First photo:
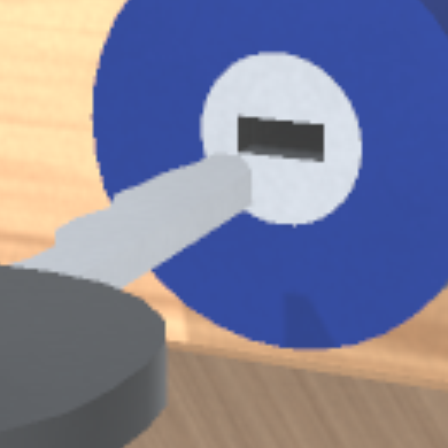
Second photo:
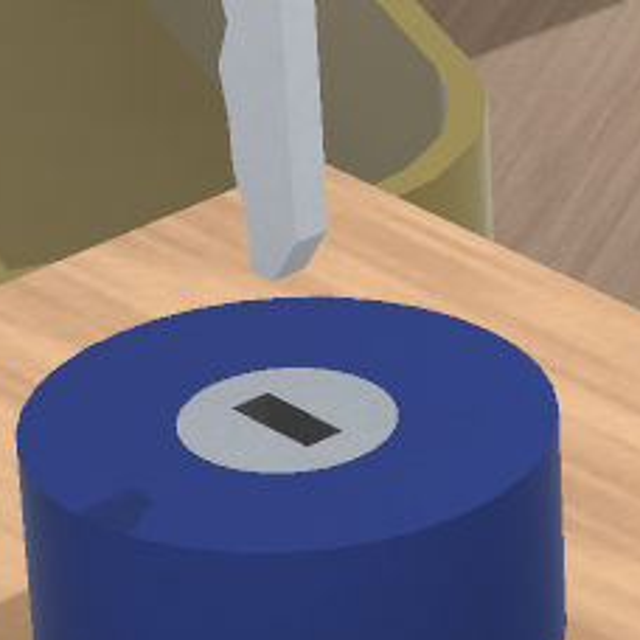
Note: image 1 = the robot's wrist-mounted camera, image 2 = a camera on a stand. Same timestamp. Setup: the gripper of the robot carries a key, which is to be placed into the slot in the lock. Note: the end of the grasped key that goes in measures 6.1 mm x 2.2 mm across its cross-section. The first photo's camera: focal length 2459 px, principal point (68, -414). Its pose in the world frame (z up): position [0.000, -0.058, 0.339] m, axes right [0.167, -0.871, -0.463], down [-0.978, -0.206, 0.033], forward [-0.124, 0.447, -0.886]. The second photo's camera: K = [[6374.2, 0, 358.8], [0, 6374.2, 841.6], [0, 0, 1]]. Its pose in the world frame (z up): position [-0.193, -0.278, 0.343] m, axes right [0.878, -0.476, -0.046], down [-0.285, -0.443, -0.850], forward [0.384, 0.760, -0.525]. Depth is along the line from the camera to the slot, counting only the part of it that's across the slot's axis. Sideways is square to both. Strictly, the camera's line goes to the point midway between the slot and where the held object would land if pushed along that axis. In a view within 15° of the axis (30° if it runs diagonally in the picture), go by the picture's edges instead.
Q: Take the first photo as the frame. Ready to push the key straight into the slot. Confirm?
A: Yes. It's lined up and straight, so guide it straight in.
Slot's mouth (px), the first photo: (280, 138)
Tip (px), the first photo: (228, 171)
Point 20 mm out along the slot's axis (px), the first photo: (157, 212)
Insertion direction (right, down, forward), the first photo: [0.46, -0.03, 0.89]
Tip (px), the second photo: (278, 269)
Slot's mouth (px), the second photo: (287, 420)
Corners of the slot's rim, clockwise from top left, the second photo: (230, 408), (267, 392), (344, 431), (307, 448)
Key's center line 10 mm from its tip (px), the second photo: (267, 99)
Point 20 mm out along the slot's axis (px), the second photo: (267, 84)
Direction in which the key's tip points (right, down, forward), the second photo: [0.05, 0.85, 0.52]
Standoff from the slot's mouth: 9.2 mm
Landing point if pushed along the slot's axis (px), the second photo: (287, 420)
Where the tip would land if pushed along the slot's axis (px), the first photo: (281, 139)
